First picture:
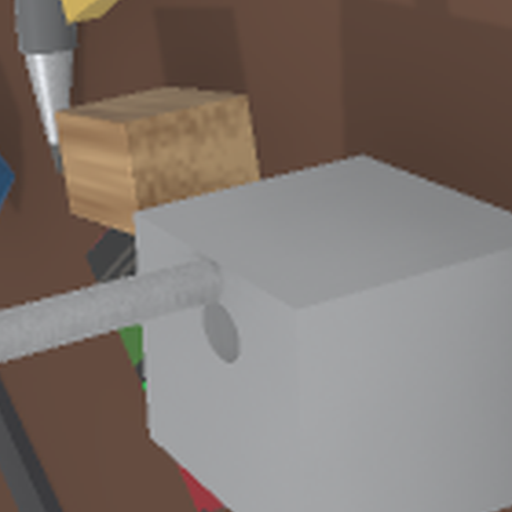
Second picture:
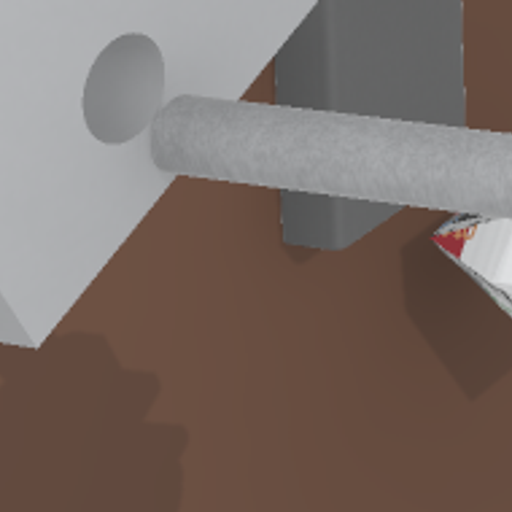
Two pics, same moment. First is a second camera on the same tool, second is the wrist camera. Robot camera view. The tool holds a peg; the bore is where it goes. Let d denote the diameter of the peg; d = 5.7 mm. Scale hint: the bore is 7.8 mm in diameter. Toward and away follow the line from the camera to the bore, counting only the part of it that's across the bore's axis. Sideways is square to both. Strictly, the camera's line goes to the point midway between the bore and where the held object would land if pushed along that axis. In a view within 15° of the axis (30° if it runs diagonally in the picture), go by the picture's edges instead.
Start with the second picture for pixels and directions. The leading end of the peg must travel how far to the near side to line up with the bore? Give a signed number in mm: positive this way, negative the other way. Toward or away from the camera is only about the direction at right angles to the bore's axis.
6

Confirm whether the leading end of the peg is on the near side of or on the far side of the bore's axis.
Far side

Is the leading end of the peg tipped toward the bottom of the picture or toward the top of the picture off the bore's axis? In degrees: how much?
0.0°

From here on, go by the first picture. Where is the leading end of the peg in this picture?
(206, 279)

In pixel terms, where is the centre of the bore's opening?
(220, 331)

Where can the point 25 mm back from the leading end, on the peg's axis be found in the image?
(29, 328)

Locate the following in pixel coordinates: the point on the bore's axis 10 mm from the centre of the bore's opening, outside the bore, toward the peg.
(151, 351)

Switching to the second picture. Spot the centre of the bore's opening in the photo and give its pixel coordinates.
(125, 88)

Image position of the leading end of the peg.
(178, 133)

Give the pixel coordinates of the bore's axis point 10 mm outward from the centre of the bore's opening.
(246, 103)

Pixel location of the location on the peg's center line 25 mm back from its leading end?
(481, 172)

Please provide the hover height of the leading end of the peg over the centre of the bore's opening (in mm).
0 mm

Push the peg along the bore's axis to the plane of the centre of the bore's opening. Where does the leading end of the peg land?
(174, 133)

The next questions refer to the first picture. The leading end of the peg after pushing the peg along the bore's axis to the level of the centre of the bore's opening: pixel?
(209, 279)
